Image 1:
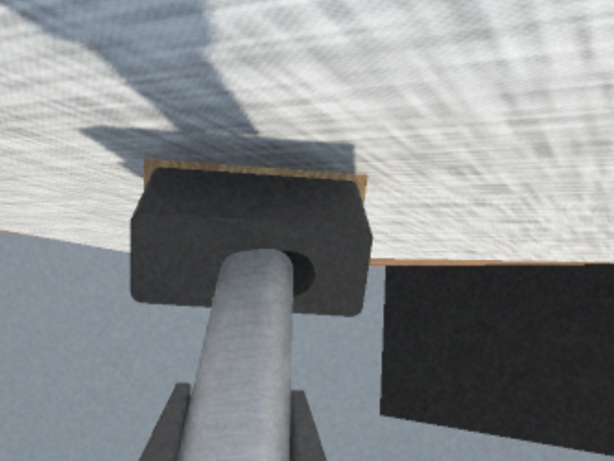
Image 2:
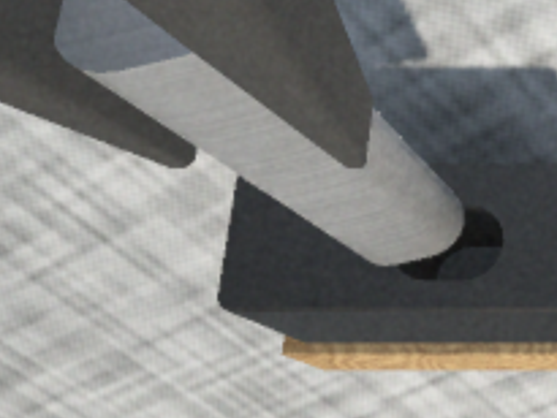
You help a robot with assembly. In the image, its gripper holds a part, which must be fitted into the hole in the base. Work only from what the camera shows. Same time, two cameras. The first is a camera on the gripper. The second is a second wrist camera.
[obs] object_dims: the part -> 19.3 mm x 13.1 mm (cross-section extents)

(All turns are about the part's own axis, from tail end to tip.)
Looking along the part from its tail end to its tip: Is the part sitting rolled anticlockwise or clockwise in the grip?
Anticlockwise
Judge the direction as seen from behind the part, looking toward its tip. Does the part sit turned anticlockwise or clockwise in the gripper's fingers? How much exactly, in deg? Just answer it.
14° anticlockwise
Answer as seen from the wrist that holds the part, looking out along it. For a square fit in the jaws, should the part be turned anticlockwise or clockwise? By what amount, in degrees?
14° clockwise
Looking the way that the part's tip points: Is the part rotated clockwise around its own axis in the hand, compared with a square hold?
No
